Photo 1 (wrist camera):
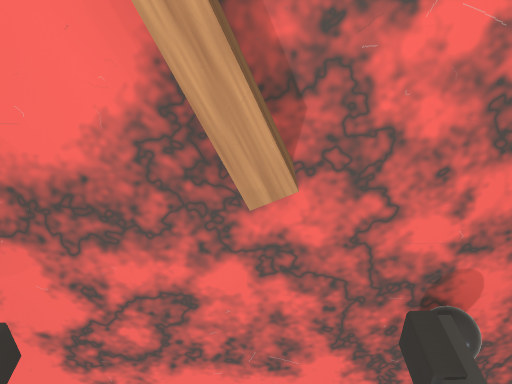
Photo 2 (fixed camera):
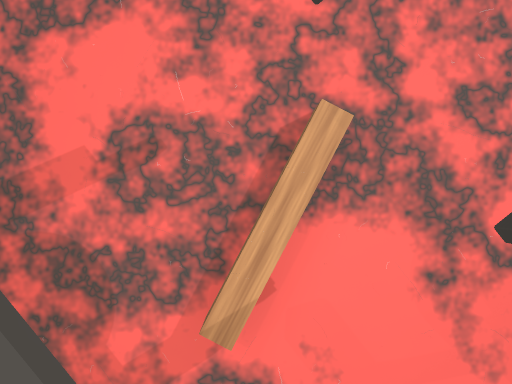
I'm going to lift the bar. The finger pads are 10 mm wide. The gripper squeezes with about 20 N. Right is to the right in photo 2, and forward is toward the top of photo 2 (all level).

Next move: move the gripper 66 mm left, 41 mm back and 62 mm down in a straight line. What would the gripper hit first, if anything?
Nothing
